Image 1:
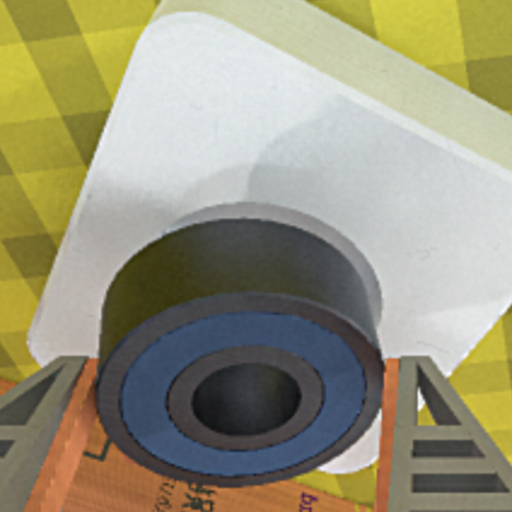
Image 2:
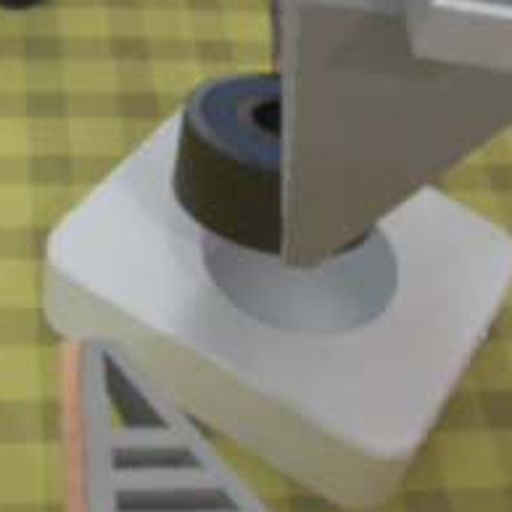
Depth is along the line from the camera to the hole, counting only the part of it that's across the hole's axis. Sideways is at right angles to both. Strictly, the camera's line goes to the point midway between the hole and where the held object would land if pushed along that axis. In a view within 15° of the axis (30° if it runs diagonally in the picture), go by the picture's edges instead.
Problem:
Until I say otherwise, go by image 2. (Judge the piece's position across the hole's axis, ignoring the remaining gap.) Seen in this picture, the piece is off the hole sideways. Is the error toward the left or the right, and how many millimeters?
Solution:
Toward the left, 7 mm
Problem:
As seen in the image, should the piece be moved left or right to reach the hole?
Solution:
Right
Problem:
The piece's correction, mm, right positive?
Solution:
7 mm
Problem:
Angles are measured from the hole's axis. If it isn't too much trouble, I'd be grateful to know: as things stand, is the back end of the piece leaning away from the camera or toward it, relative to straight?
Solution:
Away
